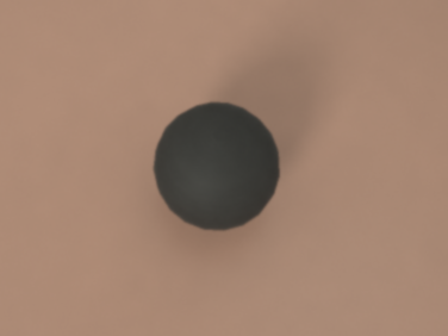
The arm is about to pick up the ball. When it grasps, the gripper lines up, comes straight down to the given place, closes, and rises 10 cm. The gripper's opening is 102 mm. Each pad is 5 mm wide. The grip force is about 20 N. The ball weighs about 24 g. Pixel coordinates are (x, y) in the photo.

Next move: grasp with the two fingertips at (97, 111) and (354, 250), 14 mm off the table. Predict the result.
It's held firmly, and lifts cleanly.
